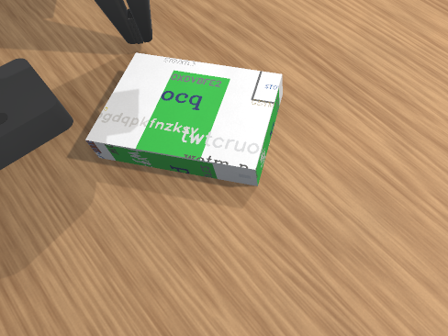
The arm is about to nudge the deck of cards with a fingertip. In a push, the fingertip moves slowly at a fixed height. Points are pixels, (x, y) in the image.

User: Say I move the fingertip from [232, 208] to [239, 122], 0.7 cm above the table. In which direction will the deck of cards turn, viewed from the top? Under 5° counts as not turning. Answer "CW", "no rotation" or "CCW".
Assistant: CCW

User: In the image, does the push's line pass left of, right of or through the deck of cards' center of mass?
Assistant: Right of it

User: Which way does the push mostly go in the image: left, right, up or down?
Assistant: up
